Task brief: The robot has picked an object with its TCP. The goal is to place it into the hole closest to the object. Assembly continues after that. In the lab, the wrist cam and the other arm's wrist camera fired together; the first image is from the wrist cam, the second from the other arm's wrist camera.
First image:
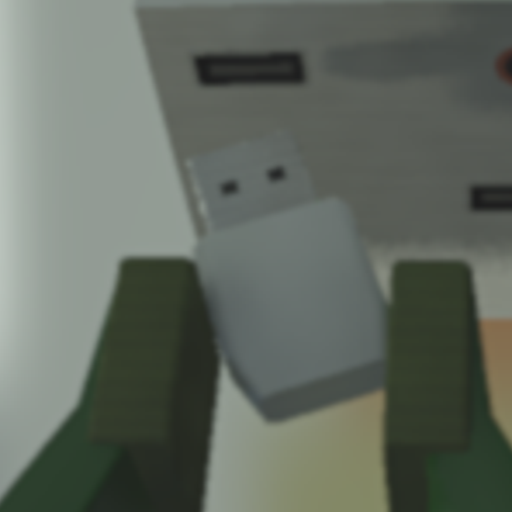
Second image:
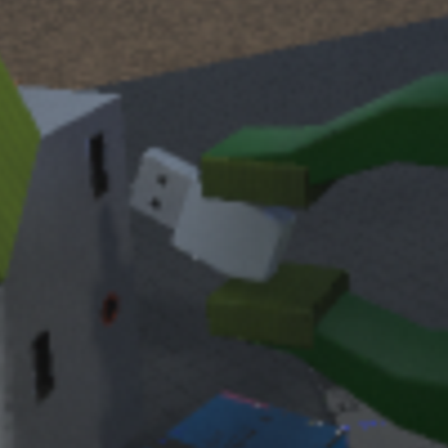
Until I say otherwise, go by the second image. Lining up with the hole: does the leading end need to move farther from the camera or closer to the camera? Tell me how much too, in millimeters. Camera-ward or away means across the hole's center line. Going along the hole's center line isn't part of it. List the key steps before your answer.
The second image: leading end at (140, 175), hole at (98, 165)
The first image: leading end at (241, 154), hole at (249, 69)
Let g be the gap along the axis, d the offset away from the second image's camera, and s the offset downward in the second image
s ≈ 0.9 mm
In the second image it looks 8.1 mm out along the axis: 0.86 g + 0.51 d = 8.1
In the first image it looks 9.6 mm out along the axis: 0.72 g - 0.68 d + 0.11 s = 9.6
Solving: g = 10.9 mm, d = -2.5 mm
=> farther, 2.5 mm
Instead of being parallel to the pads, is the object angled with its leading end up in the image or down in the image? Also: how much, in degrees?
up, 21 degrees
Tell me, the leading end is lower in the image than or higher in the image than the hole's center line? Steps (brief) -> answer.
Leading end at (140, 175), hole at (98, 165)
Gap along the axis ≈ 10.8 mm
Pushed straight in, it lands at (91, 169)
Its miss has a component of 4.8 px down in the image
Scale that way ≈ 5.06 px/mm
Offset = 4.8 / 5.06 = 0.9 mm
=> lower
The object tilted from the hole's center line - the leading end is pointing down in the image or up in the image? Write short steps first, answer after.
Leading end at (140, 175)
30 mm back along its center line: (272, 245)
If it were straight, that would be at (283, 190)
The difference has a component of 56.2 px down in the image
At about 5.3 px/mm, that's 56.2 / 5.3 = 10.6 mm
Its tail end leans asin(10.6 / 30) = 21° that way, so its leading end points up in the image
=> up
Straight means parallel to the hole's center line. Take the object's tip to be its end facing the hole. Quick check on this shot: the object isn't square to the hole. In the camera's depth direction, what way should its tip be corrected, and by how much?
Away from the camera, 5°
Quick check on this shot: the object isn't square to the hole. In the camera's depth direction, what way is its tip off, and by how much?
Toward the camera, 5°
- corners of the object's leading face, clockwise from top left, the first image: (187, 157), (291, 127), (294, 152), (193, 182)
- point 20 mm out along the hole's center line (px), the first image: (229, 204)
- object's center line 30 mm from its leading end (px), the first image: (321, 378)
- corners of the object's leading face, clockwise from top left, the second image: (142, 152), (155, 145), (139, 197), (126, 204)
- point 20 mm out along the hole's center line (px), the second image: (189, 175)
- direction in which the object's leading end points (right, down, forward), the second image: [-0.88, -0.43, 0.18]
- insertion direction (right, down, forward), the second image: [-0.97, -0.08, 0.24]
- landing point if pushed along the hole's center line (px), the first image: (251, 84)
